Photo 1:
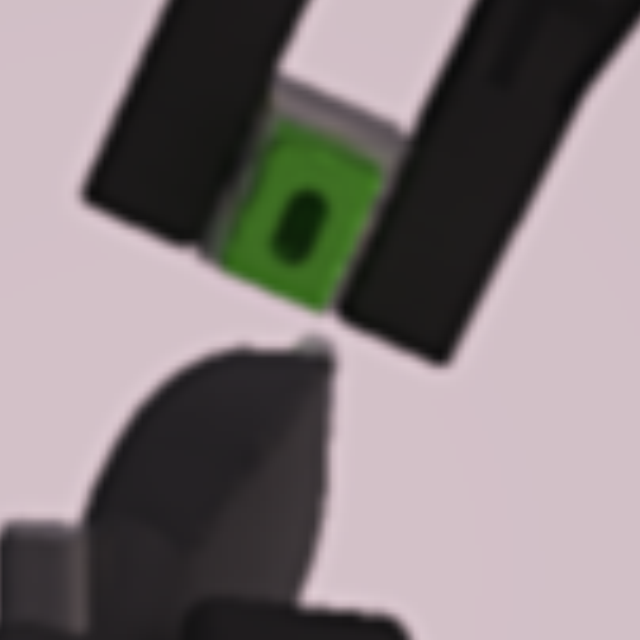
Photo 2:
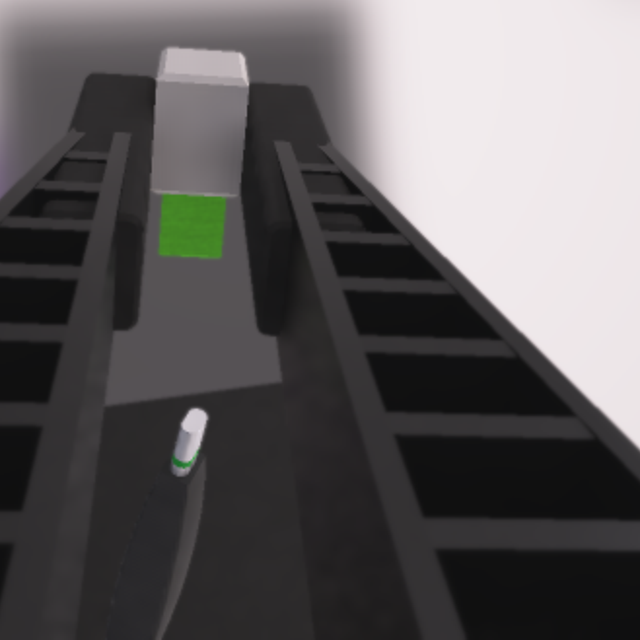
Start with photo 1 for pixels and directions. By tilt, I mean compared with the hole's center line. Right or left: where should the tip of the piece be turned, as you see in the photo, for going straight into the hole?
left

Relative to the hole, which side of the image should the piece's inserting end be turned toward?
Left

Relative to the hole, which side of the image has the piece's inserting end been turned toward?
Right

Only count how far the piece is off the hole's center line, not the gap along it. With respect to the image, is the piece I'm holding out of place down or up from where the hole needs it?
down

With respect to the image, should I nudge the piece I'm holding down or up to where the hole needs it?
up

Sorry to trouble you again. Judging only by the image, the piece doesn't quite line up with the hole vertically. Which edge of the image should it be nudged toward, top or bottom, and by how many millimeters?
Top, 4.0 mm

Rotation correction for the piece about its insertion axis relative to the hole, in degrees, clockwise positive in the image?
+21

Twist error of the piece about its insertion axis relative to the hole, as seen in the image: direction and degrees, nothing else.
counterclockwise 21°

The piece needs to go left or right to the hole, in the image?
Left
